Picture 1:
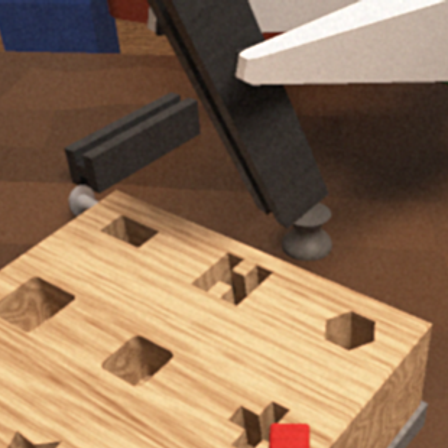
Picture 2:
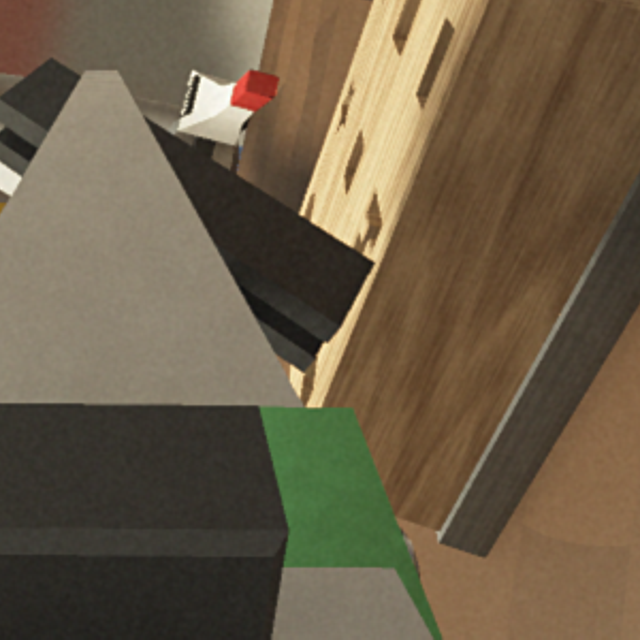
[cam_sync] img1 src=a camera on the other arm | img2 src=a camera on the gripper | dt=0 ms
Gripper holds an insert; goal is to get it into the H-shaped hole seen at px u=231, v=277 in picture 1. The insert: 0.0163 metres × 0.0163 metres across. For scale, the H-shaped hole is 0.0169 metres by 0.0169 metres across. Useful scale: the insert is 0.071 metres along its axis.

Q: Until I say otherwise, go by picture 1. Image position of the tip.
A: x=292, y=201
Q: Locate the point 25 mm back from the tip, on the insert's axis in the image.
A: x=259, y=131
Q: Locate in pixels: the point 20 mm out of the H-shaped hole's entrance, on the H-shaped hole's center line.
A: x=222, y=216
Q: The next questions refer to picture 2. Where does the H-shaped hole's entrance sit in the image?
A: x=364, y=239
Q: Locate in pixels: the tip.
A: x=339, y=318
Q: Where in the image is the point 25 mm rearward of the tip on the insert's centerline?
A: x=217, y=237
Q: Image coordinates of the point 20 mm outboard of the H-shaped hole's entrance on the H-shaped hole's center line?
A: x=270, y=213
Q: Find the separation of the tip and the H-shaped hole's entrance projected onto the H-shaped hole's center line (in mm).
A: 6.7
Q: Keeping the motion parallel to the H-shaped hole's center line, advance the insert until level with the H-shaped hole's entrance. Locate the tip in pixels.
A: x=378, y=329
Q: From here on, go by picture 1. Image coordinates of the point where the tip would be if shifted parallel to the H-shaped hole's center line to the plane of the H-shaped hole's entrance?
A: x=293, y=220
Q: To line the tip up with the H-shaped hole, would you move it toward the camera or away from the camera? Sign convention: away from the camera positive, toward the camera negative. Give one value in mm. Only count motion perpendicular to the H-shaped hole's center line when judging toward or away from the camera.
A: -24.1
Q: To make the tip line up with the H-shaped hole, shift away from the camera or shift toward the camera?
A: toward
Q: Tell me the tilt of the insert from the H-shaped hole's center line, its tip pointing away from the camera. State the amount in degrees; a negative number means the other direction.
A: 4
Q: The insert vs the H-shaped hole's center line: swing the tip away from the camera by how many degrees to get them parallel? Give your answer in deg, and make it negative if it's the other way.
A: -4
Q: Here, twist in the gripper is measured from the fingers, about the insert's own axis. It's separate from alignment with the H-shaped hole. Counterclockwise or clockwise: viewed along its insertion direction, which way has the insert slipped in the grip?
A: It has slipped clockwise in the grip.
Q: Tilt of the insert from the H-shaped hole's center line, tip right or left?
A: right
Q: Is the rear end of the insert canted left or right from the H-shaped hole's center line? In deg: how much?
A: 19 degrees left
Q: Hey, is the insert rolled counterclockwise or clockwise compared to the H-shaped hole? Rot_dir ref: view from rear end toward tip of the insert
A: clockwise
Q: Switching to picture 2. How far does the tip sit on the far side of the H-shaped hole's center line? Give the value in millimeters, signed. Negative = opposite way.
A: -27.1
